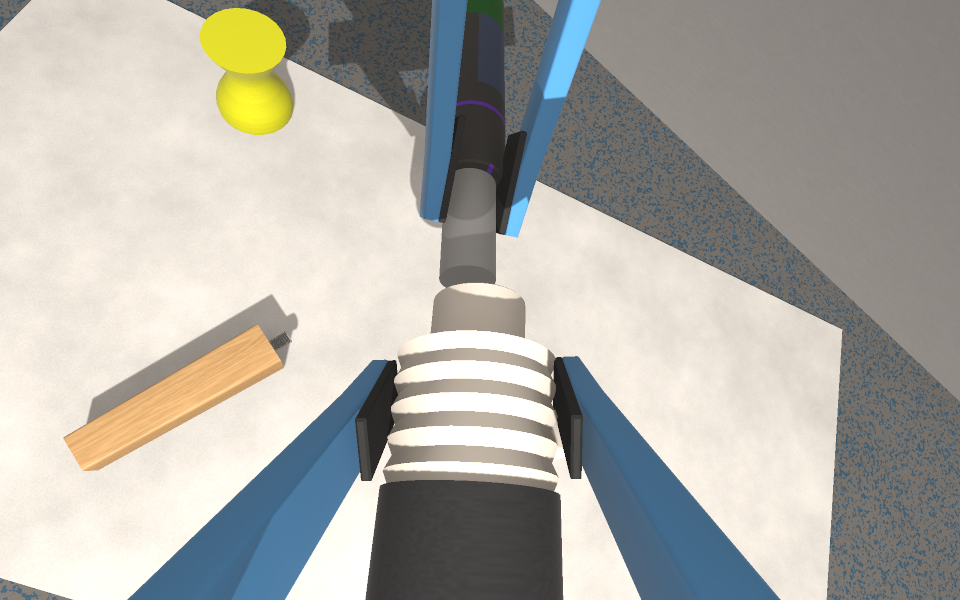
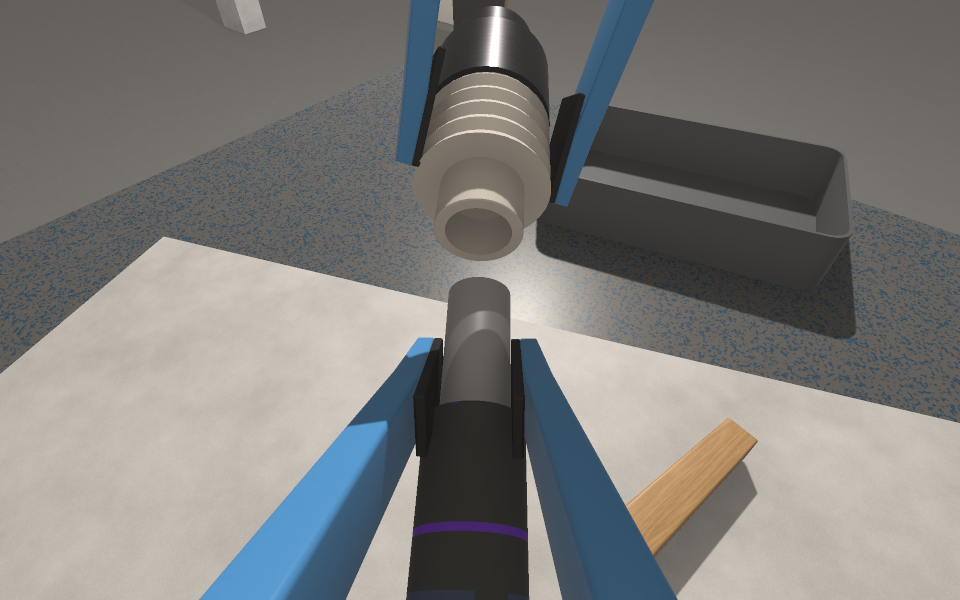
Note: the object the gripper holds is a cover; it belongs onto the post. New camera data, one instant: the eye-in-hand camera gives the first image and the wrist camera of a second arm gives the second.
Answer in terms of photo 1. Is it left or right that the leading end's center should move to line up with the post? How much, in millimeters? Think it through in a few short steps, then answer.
Leading end at [479, 303], post at [467, 279]
Gap along the axis ≈ 12.9 mm
Pushed straight on, it lands at [480, 262]
Its miss has a component of 12.1 px right
Scale that way ≈ 3.53 px/mm
Offset = 12.1 / 3.53 = 3.4 mm
Final answer: Left, 3.4 mm
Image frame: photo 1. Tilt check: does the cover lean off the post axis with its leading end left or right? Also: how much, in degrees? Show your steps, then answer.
Leading end at [479, 303]
50 mm back along its center line: [469, 509]
If it were straight, that would be at [476, 509]
The difference has a component of 7.1 px left
At about 4.59 px/mm, that's 7.1 / 4.59 = 1.5 mm
Its back end leans asin(1.5 / 50) = 2° that way, so its leading end points right
Final answer: Right, 2°
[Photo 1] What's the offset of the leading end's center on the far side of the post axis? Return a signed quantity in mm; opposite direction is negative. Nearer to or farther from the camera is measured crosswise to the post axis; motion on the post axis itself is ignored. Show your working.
Photo 1: leading end at [479, 303], post at [467, 279]
Photo 2: leading end at [478, 232], post at [479, 295]
Let g be the gap along the axis, d the offset away from photo 1's camera, and s the offset to the right in photo 1
s ≈ 3.4 mm
In photo 1 it looks 6.2 mm out along the axis: 0.87 g + 0.49 d - 0.01 s = 6.2
In photo 2 it looks 16.7 mm out along the axis: 0.81 g - 0.56 d + 0.14 s = 16.7
Solving: g = 12.9 mm, d = -10.3 mm
Final answer: -10.3
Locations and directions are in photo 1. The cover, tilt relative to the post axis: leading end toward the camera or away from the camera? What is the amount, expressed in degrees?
0°
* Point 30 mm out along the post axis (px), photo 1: [464, 378]
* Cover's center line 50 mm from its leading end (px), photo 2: [487, 119]
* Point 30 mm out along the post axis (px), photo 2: [482, 214]
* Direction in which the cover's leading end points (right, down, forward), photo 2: [-0.06, 0.81, -0.58]
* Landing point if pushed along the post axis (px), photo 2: [476, 270]
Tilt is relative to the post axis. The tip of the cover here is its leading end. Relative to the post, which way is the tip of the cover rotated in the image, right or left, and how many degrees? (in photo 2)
Left, 2 degrees
